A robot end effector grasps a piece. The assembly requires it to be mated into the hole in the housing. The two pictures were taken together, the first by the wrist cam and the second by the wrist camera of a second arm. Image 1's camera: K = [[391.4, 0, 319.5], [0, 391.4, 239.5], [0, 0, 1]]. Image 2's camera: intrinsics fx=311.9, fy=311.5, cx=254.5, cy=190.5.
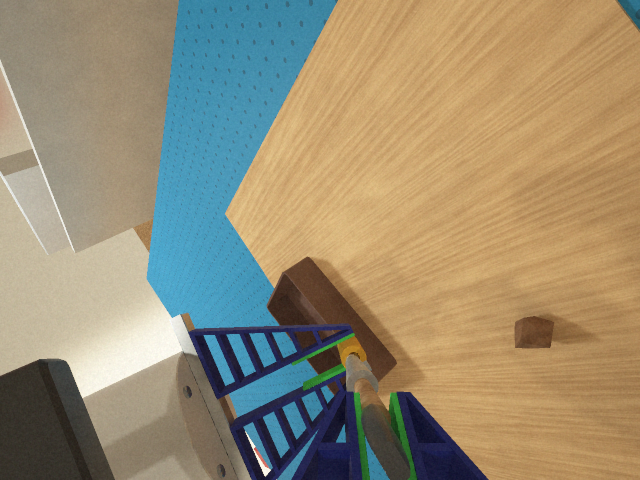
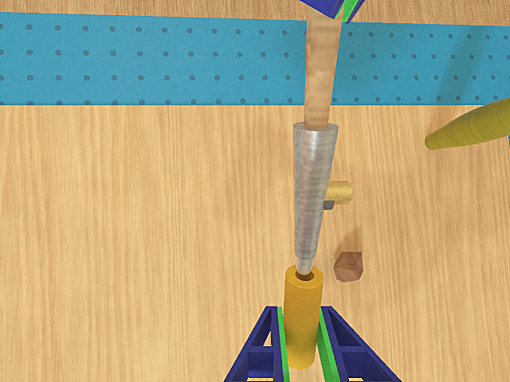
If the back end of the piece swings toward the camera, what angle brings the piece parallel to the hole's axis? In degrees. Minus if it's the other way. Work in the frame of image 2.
0

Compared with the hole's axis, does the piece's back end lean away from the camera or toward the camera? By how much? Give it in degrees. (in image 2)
0°

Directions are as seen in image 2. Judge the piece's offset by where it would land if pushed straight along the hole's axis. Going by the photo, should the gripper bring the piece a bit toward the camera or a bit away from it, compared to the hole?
A bit away from the camera, 1.1 mm.

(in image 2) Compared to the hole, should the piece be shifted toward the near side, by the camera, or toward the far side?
Toward the far side, 1.1 mm.
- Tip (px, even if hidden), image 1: (351, 359)
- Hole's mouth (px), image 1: (353, 358)
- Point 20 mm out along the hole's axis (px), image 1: (358, 370)
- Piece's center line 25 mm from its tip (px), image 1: (357, 374)
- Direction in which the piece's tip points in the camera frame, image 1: [0.00, 0.09, 1.00]
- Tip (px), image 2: (303, 271)
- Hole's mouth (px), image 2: (304, 274)
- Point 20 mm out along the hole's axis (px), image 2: (310, 210)
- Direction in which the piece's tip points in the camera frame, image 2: [0.00, 0.91, 0.41]
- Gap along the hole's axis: 2.0 mm
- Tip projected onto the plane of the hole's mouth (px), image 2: (303, 276)
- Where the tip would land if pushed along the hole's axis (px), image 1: (351, 358)
